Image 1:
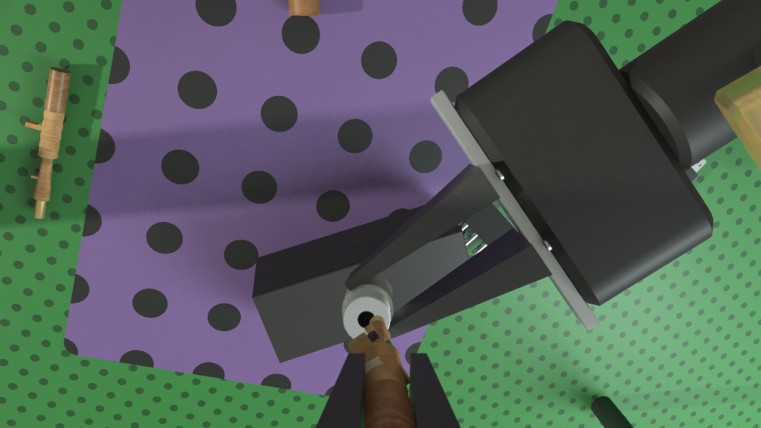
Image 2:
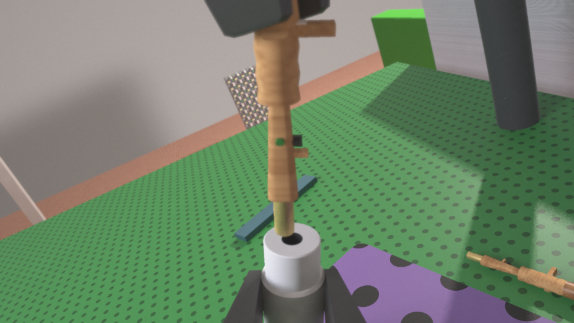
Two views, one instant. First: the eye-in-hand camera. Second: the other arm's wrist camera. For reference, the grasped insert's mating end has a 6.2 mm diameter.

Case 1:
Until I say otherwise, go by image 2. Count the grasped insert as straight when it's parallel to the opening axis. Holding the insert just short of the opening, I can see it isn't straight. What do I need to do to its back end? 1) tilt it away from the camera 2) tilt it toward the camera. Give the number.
1
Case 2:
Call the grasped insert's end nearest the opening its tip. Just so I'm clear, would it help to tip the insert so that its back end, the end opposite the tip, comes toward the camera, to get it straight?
No
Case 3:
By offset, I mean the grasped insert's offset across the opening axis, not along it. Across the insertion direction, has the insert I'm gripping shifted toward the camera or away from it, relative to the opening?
It has shifted toward the camera.
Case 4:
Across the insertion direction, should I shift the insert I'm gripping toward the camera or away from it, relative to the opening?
I should shift it away from the camera.
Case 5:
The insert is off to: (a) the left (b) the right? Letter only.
a
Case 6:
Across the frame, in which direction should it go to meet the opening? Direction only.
right
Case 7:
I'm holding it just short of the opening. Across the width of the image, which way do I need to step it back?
To the right.
